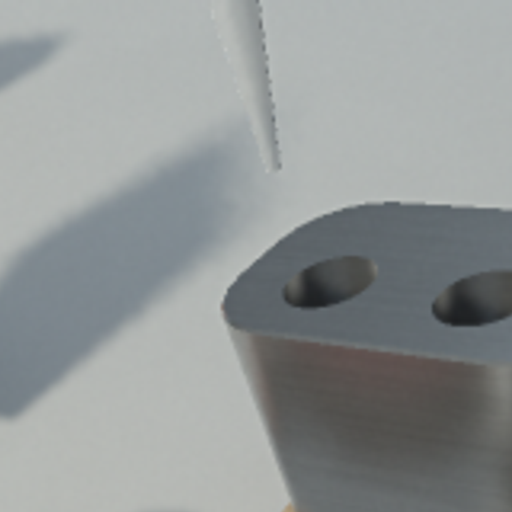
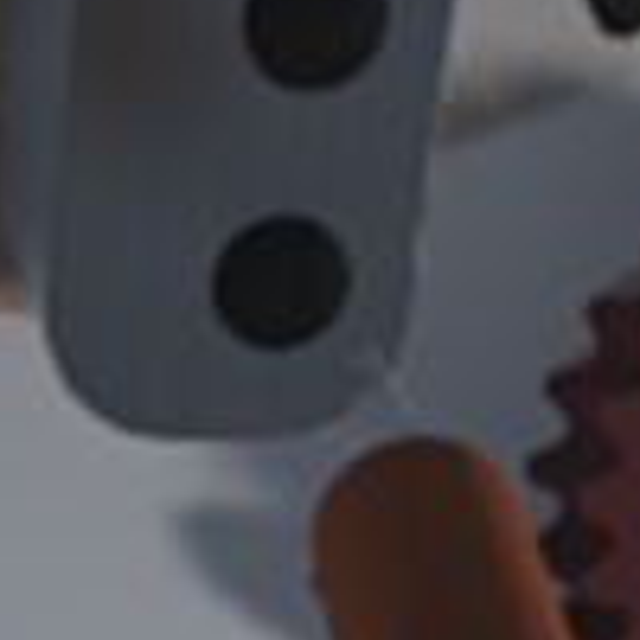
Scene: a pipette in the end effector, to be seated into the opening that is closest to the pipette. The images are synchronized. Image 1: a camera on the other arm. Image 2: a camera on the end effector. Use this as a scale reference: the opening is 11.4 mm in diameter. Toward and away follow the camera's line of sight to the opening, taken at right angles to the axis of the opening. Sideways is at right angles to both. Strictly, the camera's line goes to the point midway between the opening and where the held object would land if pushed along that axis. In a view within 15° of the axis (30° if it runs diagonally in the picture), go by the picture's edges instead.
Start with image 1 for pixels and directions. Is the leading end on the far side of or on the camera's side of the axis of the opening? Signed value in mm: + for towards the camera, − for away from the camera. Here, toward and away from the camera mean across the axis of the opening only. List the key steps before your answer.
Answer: Image 1: leading end at (274, 169), opening at (330, 281)
Image 2: leading end at (364, 354), opening at (280, 283)
Let g be the gap along the axis, d the offset away from image 1's camera, and s the offset to the right in image 1
s ≈ -2.3 mm
In image 1 it looks 12.3 mm out along the axis: 0.9 g + 0.43 d = 12.3
In image 2 it looks 2.7 mm across the axis (right is positive): -0.99 d - 0.15 s = 2.7
Solving: g = 14.8 mm, d = -2.4 mm
Answer: 2.4
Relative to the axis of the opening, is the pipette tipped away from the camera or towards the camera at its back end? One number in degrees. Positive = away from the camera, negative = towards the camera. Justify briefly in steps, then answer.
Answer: If it were straight, the pipette would be seen about 69° from end-on
It's seen about 75° from end-on
Its back end leans 75 - 69 = 6° away from the camera, so its leading end points towards the camera
Answer: 6
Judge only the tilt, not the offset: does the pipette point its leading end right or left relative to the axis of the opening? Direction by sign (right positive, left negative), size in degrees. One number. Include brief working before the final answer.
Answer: Leading end at (274, 169)
10 mm back along its center line: (249, 67)
If it were straight, that would be at (243, 72)
The difference has a component of 7.2 px right
At about 9.91 px/mm, that's 7.2 / 9.91 = 0.7 mm
Its back end leans asin(0.7 / 10) = 4° that way, so its leading end points left
Answer: -4
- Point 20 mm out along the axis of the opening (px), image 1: (277, 105)
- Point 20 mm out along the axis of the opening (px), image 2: (336, 379)
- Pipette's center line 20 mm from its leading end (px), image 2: (395, 463)
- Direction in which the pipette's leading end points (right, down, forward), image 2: [-0.03, -0.52, 0.85]
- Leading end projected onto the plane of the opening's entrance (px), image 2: (321, 284)
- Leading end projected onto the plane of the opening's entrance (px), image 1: (313, 297)
